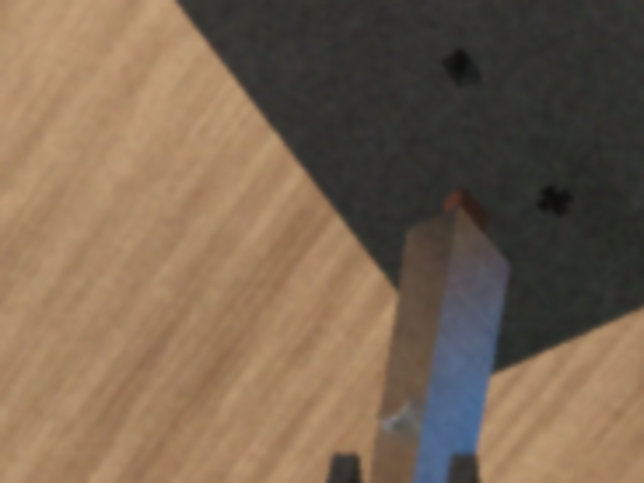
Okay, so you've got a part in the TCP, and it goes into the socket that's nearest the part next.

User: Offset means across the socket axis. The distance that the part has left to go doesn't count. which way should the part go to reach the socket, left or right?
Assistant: left
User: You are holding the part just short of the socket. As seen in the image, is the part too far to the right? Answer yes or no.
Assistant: Yes
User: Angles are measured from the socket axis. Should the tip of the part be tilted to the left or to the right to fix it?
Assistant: The tip should be tilted to the right.
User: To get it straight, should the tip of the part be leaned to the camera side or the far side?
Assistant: Lean it 2.4° to the far side.
